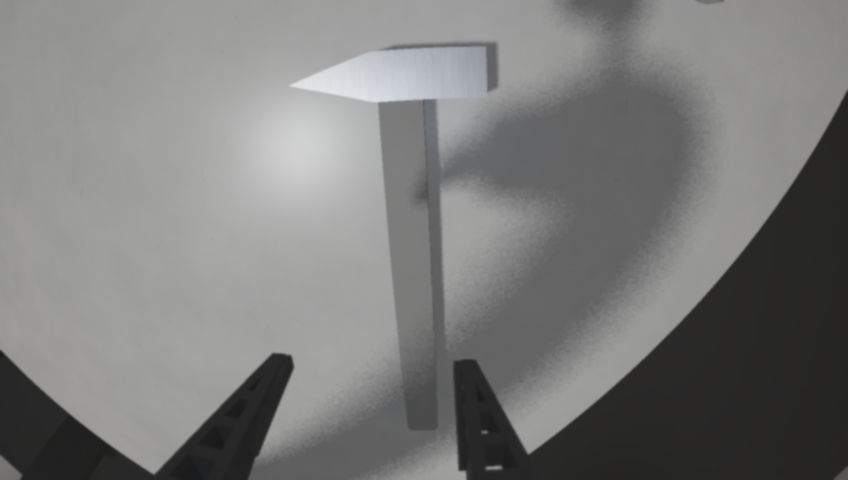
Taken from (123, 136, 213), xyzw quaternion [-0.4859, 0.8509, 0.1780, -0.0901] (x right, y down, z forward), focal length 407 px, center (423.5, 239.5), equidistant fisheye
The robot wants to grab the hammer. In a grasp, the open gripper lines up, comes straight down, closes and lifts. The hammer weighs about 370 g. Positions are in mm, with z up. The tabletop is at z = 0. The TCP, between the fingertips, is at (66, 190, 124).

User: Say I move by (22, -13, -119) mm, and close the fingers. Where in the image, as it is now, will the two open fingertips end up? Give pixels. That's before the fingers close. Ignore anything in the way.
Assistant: (355, 176) and (443, 175)

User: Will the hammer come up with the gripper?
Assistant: Yes

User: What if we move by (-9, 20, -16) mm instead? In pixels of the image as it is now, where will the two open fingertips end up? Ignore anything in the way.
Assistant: (281, 367) and (412, 373)

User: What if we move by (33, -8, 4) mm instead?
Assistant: (234, 269) and (416, 273)
